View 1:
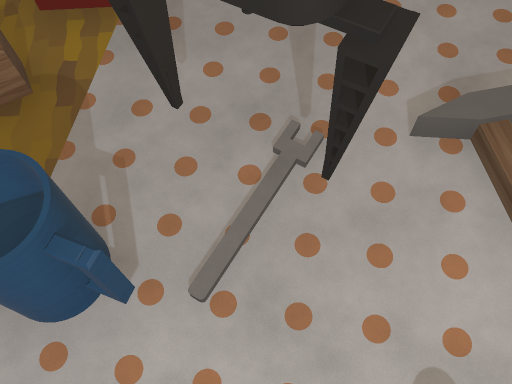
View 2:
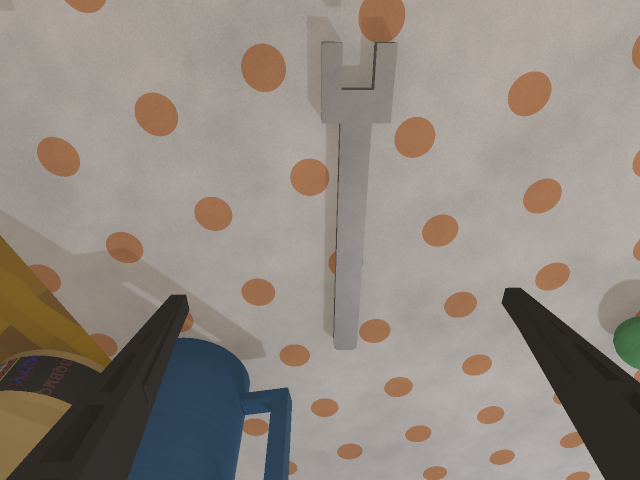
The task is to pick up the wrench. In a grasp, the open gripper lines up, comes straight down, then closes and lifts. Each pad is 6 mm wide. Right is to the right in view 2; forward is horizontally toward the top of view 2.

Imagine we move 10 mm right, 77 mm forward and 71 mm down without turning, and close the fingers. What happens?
The fingers miss it, and close on air.
